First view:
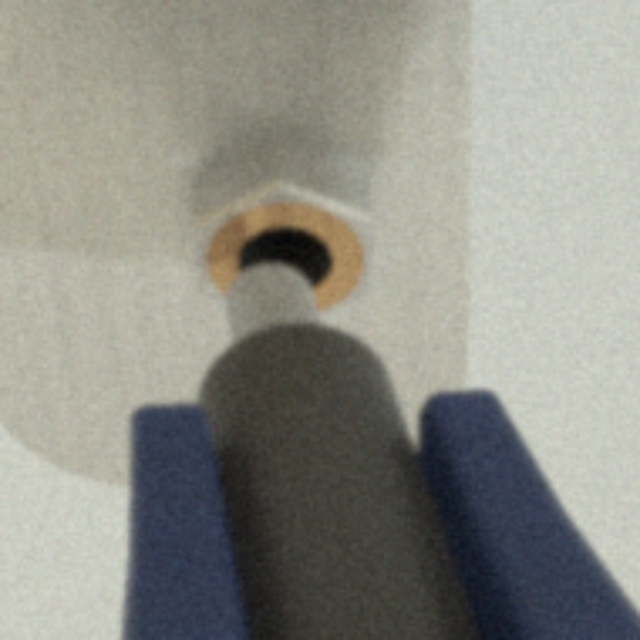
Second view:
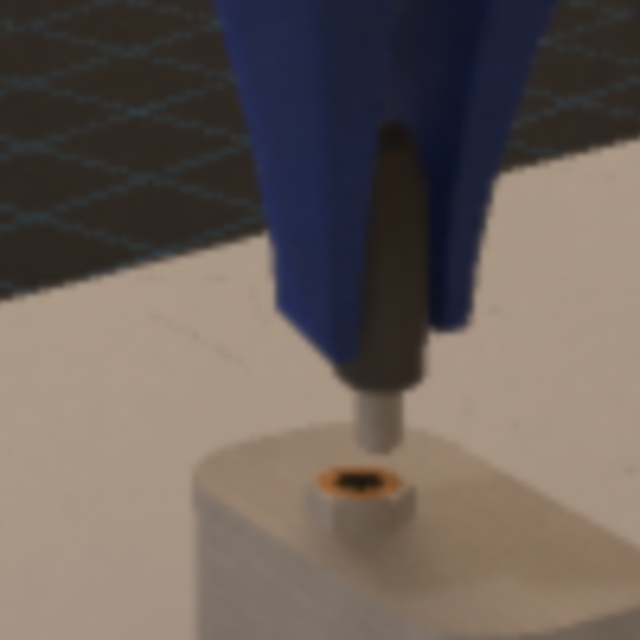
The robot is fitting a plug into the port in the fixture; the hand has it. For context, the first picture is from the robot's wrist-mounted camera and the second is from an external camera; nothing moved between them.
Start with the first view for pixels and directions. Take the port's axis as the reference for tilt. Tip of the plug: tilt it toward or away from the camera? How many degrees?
Toward, 12°
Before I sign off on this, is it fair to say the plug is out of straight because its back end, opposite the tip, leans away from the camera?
No
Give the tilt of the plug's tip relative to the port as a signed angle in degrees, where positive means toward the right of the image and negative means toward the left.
-6°
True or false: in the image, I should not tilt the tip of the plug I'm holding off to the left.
True
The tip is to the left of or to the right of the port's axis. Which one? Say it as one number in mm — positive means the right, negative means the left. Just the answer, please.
-1
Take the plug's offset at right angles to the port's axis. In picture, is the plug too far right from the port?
No
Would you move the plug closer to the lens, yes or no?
No
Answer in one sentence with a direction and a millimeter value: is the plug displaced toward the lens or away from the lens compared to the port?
It is displaced 2 mm toward the lens.
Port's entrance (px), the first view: (285, 260)
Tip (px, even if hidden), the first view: (267, 294)
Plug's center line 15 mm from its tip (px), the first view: (307, 455)
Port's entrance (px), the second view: (359, 481)
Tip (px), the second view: (378, 445)
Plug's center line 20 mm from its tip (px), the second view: (380, 303)
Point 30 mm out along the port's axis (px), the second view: (358, 244)
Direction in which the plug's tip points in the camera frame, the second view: [0.04, 0.92, 0.40]
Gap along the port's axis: 5 mm
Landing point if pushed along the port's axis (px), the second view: (378, 486)
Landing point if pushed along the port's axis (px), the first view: (263, 235)
